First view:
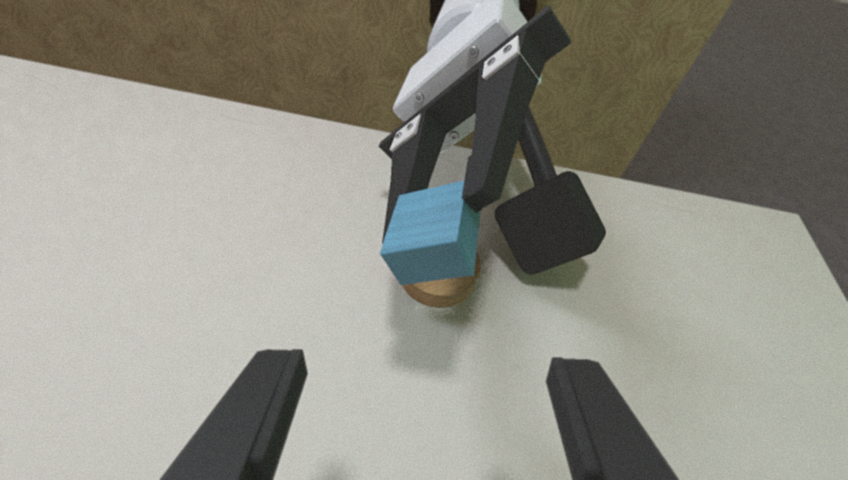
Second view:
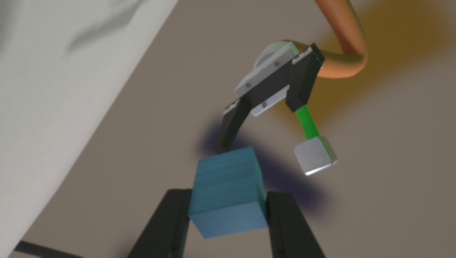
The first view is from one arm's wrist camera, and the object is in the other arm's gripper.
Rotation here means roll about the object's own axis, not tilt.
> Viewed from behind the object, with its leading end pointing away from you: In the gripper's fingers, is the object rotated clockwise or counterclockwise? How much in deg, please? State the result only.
counterclockwise, 20.2°
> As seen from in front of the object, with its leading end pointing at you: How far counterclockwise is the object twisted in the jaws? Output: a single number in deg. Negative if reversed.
-20.2
